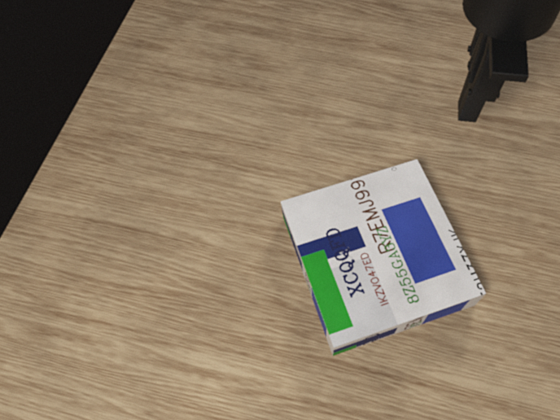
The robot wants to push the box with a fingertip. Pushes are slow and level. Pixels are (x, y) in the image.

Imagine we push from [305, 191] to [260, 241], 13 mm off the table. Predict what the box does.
It slides, and turns counterclockwise by about 15° (seen from above).
